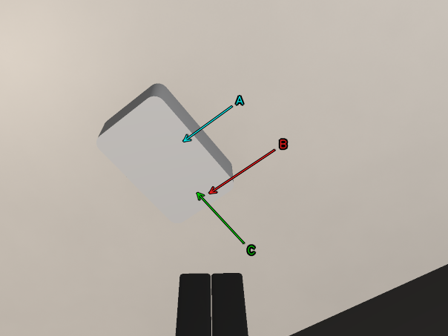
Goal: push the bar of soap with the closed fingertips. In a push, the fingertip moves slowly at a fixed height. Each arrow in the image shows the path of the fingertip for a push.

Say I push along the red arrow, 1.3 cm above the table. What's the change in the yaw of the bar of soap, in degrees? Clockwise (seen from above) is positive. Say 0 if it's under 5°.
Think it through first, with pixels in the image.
The push goes from (274, 150) to (209, 193).
In the image, it goes mostly left.
The center of mass is at (168, 156).
The push's line passes below the center of mass.
Pushing left, below the center of mass, turns it clockwise.
Answer: 27
